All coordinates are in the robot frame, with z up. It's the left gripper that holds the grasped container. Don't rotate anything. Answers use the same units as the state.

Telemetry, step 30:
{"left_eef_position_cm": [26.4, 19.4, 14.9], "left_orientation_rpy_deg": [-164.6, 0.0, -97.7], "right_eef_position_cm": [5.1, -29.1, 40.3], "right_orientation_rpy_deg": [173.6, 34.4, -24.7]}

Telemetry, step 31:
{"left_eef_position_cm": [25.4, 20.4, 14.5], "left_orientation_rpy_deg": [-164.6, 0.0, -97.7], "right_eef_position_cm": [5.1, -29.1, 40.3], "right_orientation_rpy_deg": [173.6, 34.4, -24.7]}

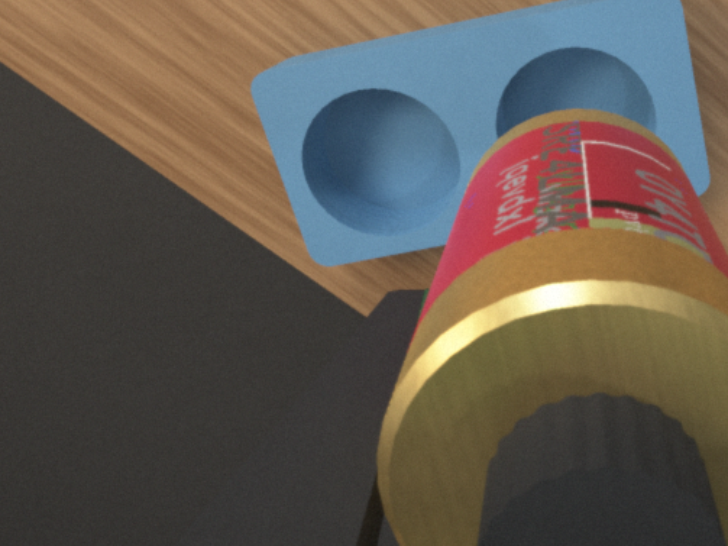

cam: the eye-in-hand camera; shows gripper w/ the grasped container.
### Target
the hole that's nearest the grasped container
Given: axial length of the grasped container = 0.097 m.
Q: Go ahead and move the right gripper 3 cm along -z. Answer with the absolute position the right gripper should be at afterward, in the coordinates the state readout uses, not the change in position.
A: [5.1, -29.1, 37.3]
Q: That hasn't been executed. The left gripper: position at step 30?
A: [26.4, 19.4, 14.9]
